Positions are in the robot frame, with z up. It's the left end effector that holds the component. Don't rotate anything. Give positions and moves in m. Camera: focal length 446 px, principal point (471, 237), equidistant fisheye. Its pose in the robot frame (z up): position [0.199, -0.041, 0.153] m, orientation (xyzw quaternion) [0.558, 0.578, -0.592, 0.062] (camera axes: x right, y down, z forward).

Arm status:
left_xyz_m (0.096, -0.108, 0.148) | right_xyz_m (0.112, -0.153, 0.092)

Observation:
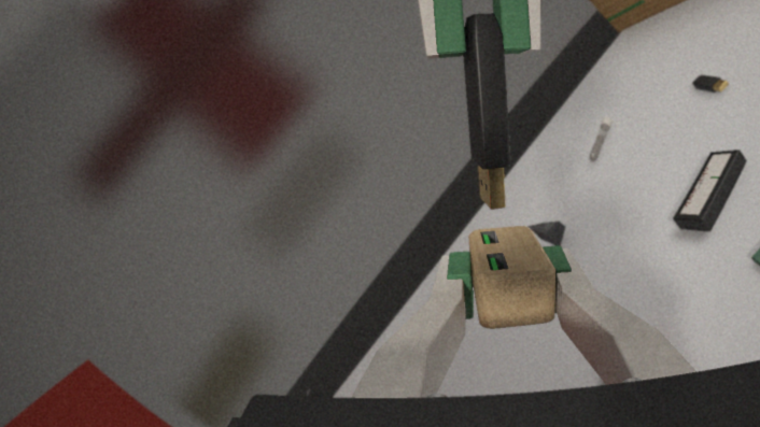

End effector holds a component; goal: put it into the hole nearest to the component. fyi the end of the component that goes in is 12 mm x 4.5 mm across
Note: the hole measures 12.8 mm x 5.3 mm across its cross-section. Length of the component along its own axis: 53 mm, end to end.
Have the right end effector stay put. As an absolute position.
(0.112, -0.153, 0.092)
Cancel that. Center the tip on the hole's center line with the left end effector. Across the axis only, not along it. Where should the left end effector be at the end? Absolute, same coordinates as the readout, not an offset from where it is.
(0.099, -0.106, 0.148)
